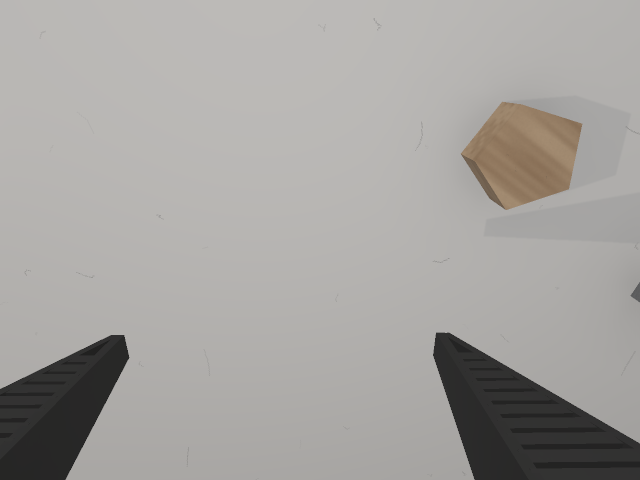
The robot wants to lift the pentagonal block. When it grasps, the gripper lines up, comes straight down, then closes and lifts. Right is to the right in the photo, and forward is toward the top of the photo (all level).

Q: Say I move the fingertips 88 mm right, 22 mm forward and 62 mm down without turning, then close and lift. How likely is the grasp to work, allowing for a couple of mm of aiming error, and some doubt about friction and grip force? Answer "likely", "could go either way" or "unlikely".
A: unlikely

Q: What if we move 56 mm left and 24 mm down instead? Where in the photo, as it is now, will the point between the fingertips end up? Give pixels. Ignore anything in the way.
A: [118, 301]

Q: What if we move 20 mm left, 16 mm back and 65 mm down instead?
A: [249, 284]
